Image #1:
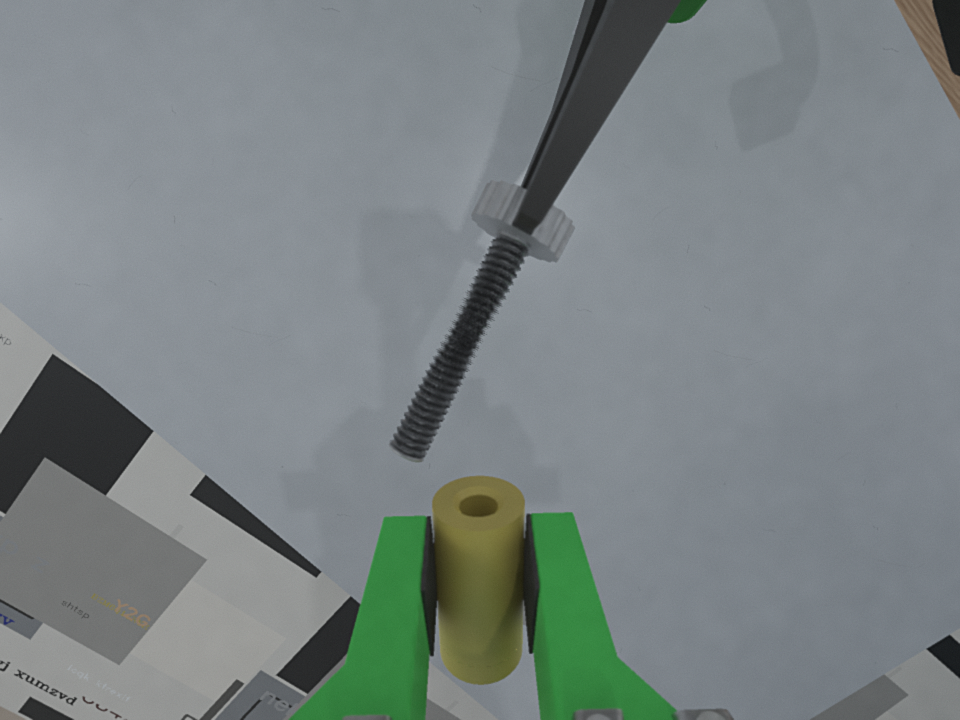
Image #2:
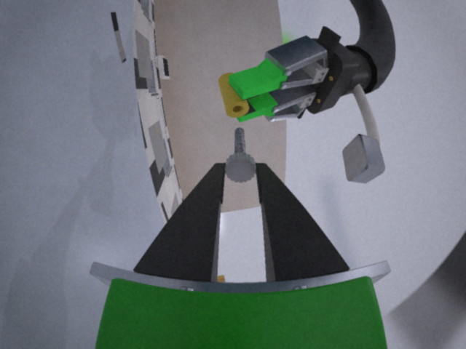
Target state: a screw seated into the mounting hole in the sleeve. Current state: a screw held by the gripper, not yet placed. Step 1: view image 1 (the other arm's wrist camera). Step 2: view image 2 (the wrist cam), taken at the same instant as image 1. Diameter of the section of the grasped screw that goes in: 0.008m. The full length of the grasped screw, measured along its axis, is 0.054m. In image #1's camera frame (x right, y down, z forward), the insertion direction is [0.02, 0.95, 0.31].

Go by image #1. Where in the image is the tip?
(405, 453)
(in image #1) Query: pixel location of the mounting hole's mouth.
(478, 500)
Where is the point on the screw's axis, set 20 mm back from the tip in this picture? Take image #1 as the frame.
(450, 364)
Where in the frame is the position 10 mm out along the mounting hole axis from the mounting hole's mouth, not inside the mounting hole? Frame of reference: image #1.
(477, 458)
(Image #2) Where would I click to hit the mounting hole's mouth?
(237, 110)
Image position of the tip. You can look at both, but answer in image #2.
(239, 131)
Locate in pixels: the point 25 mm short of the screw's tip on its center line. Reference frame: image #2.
(239, 146)
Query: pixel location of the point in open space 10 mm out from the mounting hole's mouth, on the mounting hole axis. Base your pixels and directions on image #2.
(240, 119)
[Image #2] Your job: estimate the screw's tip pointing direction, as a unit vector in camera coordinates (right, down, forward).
[0.02, -0.64, 0.77]
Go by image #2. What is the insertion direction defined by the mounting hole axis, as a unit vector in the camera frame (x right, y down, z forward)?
[-0.21, -0.91, 0.36]
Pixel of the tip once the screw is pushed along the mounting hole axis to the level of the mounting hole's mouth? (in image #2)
(236, 120)
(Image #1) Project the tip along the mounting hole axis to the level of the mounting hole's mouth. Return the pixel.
(409, 502)
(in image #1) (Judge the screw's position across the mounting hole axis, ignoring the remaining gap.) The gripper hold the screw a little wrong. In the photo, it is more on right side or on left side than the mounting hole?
Left side
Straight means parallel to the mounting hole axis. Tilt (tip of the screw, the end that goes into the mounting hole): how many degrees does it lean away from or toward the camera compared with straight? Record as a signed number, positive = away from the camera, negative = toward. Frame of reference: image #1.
-12°
